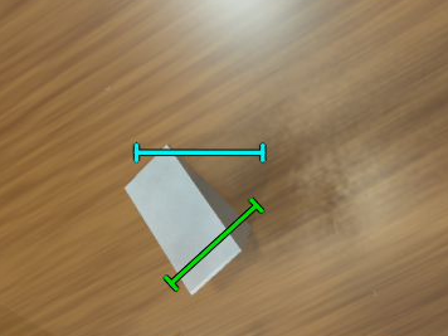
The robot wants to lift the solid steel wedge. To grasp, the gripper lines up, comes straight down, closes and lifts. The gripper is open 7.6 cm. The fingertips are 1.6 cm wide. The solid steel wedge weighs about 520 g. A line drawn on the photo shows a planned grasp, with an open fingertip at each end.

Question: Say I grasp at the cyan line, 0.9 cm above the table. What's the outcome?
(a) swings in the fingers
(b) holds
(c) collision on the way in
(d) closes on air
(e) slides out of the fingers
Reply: e
